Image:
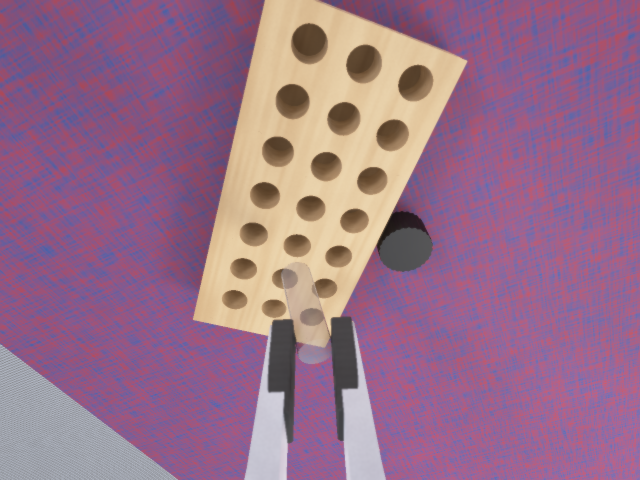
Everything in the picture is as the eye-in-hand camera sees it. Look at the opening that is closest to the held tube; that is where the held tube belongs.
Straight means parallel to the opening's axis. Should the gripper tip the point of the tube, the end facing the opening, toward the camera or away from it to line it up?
Away from it

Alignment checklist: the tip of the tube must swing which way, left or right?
right

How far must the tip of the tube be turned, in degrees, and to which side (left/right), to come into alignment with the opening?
11 degrees, right
